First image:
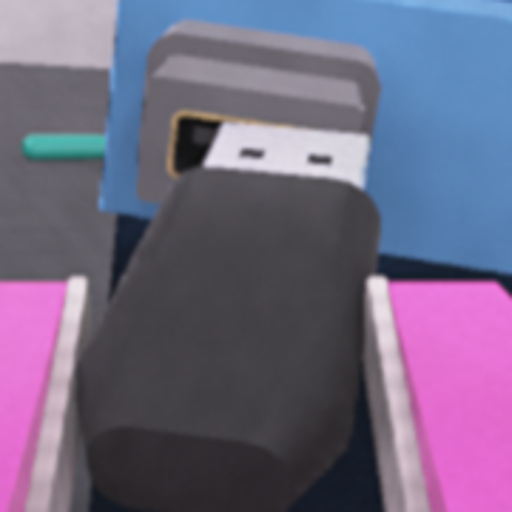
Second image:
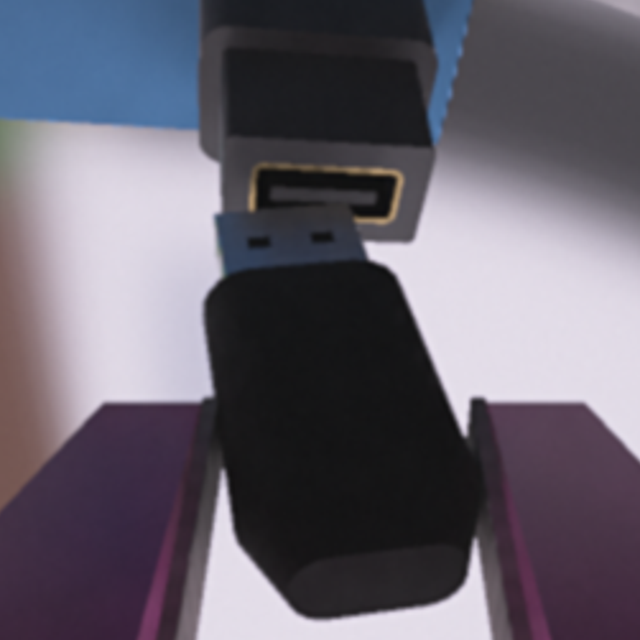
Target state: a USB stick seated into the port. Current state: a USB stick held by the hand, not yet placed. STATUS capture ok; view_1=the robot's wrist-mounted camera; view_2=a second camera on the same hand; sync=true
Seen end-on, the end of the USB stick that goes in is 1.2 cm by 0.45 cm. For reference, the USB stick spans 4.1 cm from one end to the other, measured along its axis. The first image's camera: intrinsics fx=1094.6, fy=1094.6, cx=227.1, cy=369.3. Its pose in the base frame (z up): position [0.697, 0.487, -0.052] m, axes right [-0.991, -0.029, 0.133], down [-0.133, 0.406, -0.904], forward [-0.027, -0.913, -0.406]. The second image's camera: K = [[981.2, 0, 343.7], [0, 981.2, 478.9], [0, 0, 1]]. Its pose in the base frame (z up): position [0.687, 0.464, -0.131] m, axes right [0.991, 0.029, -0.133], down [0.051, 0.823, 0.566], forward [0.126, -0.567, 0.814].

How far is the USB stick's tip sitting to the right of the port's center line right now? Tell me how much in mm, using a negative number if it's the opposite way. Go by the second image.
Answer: -4.2
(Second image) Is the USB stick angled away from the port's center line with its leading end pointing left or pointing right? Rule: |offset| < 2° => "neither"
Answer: left
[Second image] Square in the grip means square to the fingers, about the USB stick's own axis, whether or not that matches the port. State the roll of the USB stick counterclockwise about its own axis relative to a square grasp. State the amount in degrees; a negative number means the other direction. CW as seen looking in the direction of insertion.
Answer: -1
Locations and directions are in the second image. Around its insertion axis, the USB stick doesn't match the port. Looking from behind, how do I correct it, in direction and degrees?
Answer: Clockwise by 5°
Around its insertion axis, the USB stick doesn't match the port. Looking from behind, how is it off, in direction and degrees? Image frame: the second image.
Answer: Counter-clockwise by 5°
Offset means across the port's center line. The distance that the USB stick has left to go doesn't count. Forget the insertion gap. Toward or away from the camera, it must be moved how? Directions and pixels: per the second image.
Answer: Toward the camera
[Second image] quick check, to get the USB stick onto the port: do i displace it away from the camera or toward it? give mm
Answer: toward the camera, 0.8 mm
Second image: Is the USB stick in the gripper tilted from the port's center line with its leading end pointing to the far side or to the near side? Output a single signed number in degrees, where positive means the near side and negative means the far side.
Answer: -11
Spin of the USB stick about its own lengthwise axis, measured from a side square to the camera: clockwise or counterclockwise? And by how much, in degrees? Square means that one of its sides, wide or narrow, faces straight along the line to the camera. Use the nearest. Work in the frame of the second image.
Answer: 12° clockwise
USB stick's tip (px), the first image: (294, 153)
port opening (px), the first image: (247, 154)
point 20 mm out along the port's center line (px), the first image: (227, 218)
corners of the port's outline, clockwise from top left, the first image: (177, 113), (325, 136), (315, 195), (170, 173)
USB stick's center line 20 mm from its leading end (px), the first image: (254, 274)
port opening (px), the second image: (325, 193)
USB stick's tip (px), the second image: (282, 229)
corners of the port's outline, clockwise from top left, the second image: (256, 166), (400, 173), (390, 219), (253, 213)
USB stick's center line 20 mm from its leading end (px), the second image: (319, 366)
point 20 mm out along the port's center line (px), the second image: (344, 362)
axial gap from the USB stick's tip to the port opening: 3.3 mm
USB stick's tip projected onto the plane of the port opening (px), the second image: (280, 204)
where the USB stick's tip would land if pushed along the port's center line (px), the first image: (295, 145)
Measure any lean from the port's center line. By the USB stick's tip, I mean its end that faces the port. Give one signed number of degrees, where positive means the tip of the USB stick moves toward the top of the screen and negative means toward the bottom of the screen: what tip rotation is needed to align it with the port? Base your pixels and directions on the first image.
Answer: -12
